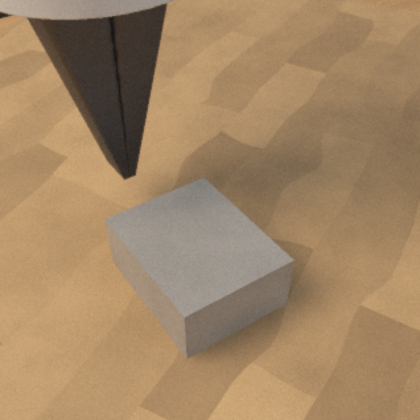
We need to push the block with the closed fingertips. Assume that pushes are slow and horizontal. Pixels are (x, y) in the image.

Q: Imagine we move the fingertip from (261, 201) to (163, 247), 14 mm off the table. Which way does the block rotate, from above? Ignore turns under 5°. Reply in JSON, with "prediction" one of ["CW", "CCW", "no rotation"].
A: {"prediction": "CCW"}
